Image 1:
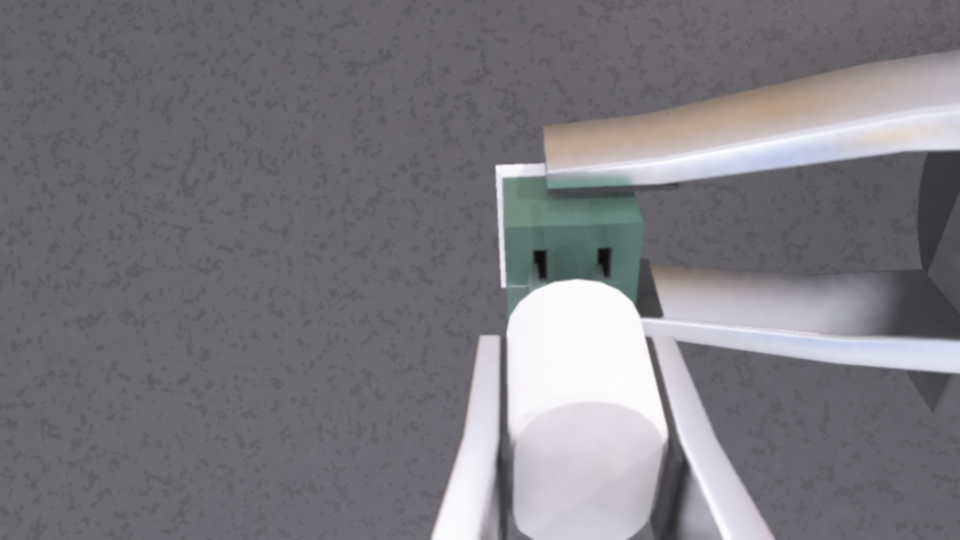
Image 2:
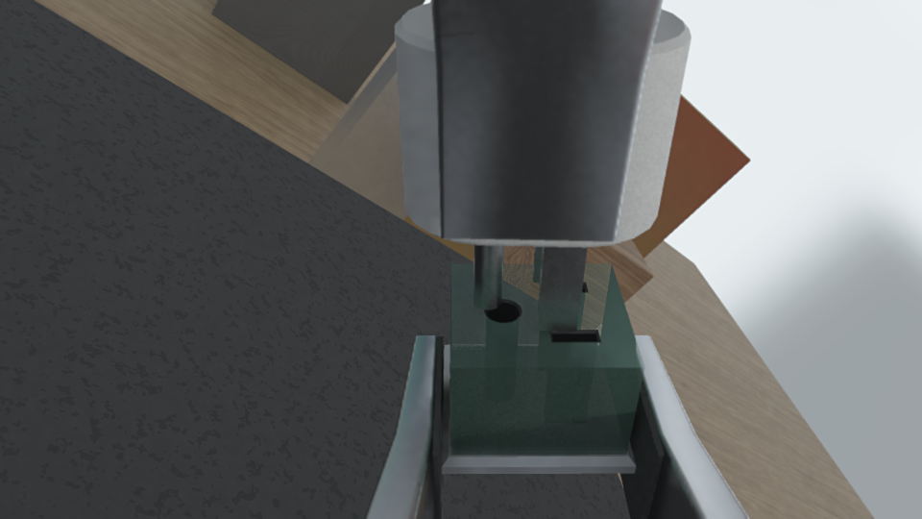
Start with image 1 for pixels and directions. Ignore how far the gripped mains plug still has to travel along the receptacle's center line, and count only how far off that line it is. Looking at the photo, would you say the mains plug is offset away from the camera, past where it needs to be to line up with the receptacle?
Yes
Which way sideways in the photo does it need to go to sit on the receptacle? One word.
right
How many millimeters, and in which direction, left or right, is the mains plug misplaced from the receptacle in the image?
1.9 mm, left
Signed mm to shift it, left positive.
-1.9 mm
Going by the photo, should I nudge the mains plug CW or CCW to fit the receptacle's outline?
Nudge it 2.3° CCW.
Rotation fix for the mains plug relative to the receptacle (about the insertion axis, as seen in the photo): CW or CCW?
CCW
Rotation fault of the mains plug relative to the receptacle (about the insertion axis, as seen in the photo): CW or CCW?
CW
